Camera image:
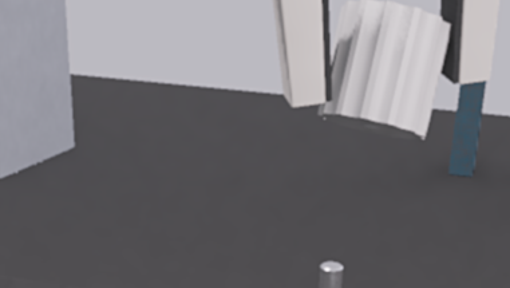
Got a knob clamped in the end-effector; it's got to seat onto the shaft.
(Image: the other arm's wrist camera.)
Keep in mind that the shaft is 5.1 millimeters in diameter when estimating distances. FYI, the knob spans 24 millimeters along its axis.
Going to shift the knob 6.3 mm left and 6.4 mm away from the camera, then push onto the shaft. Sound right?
No. That move goes the wrong way. Tilt the knob's tail end 8° left and 18° towards the camera, pivoting on its lower end. Move the knob 6.3 mm left and 6.4 mm towards the camera. Then guide it straight on.

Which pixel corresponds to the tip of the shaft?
(331, 265)

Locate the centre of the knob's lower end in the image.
(371, 126)

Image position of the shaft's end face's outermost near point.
(331, 269)

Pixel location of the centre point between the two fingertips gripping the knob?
(386, 86)

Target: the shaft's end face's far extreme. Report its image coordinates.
(332, 261)

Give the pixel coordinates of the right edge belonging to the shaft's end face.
(342, 266)

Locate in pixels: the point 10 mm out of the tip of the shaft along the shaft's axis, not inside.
(334, 223)

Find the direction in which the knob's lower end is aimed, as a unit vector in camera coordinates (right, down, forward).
[-0.22, 0.97, 0.12]

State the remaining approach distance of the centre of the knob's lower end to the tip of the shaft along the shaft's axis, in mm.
30.7 mm

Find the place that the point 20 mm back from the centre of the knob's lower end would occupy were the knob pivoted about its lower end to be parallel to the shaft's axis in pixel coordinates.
(379, 31)

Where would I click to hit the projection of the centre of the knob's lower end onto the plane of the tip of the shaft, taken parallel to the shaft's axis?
(359, 257)
